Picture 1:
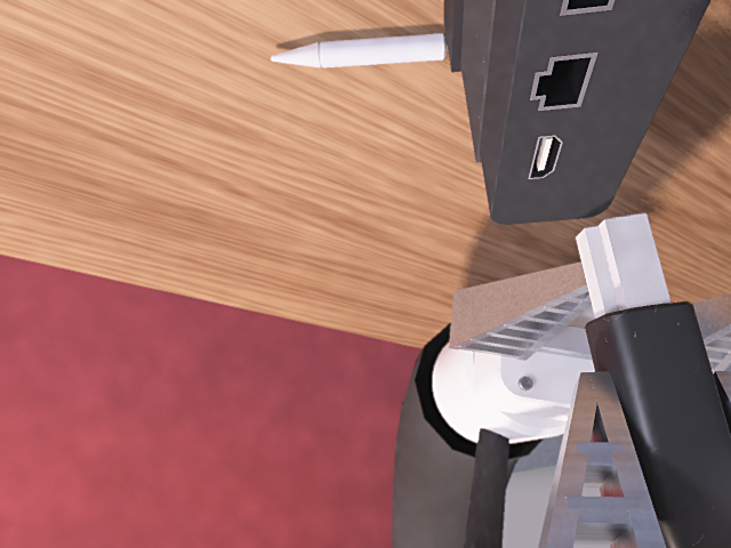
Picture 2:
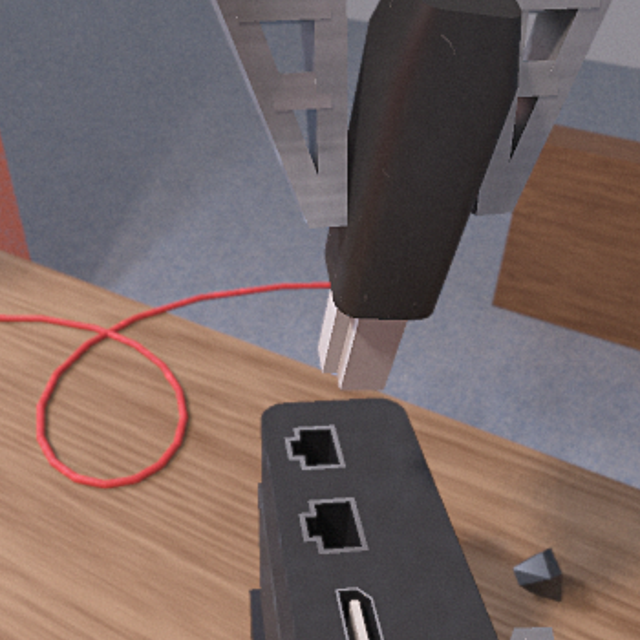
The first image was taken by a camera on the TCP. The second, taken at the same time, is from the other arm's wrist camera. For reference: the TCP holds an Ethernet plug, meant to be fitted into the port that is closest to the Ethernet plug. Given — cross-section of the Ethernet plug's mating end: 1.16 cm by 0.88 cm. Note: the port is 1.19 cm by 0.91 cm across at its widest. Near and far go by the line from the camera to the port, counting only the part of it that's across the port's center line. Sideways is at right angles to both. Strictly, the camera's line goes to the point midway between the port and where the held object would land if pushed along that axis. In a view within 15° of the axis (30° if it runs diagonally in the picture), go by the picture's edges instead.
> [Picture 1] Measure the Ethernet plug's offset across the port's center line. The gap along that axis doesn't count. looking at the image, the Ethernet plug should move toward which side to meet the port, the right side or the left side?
the left side
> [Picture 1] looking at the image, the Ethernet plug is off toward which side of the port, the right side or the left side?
the right side
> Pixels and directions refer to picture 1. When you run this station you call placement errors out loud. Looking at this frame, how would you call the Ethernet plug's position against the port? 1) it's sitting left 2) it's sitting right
2
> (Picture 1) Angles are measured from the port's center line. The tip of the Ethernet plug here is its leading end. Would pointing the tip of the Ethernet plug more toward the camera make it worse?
Yes
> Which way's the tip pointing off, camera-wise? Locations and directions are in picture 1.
Toward the camera.
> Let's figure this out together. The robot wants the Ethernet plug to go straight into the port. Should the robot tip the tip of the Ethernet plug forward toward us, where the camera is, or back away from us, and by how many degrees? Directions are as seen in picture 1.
Back away from us, 15 degrees.
